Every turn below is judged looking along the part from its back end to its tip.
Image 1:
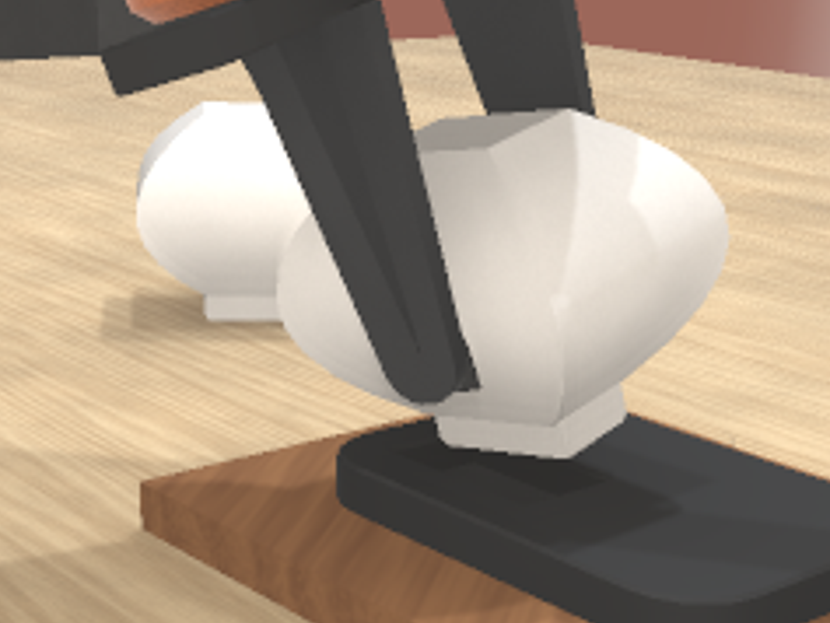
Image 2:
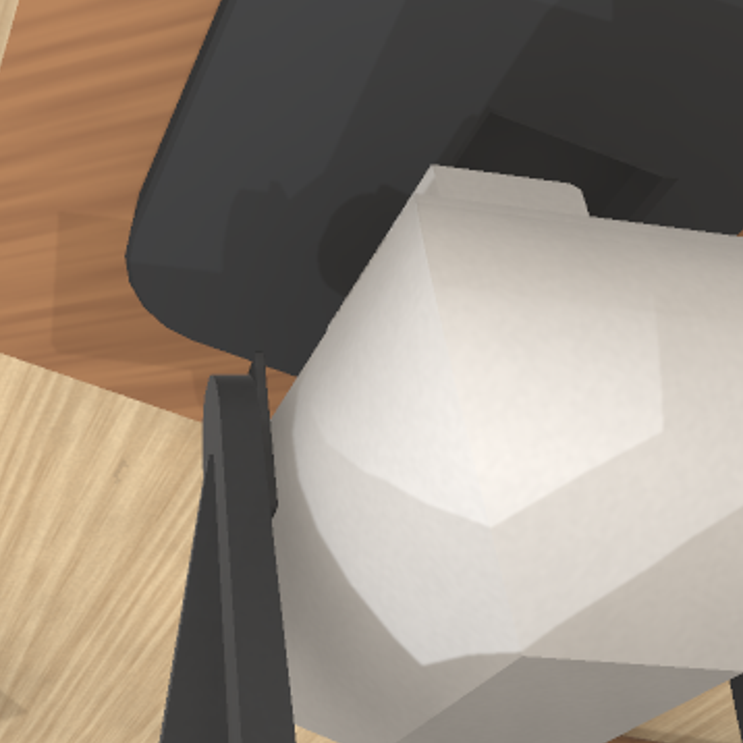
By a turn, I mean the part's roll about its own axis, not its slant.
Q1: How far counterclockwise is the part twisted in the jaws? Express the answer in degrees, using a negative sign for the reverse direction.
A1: -10.3

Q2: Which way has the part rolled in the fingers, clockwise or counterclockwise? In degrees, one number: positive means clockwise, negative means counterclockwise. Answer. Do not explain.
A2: 10.3
